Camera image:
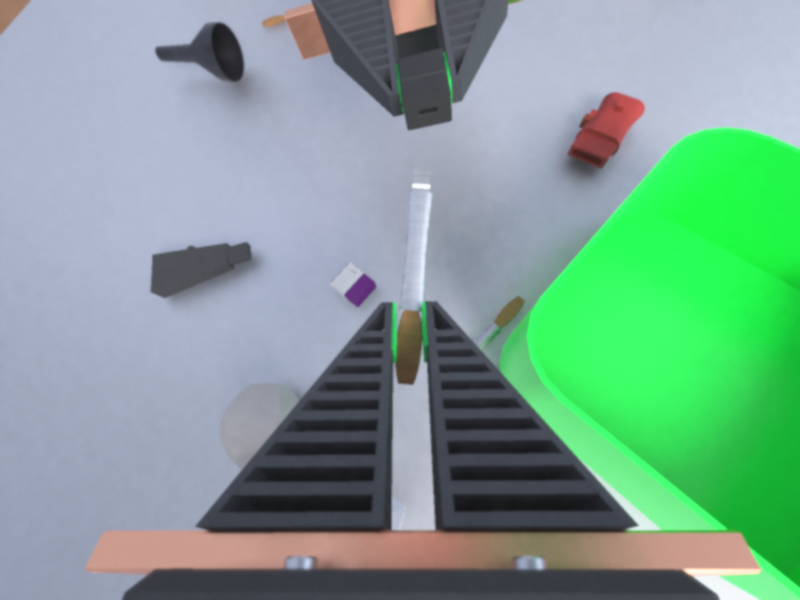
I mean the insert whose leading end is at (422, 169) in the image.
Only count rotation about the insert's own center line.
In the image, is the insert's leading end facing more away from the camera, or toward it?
away
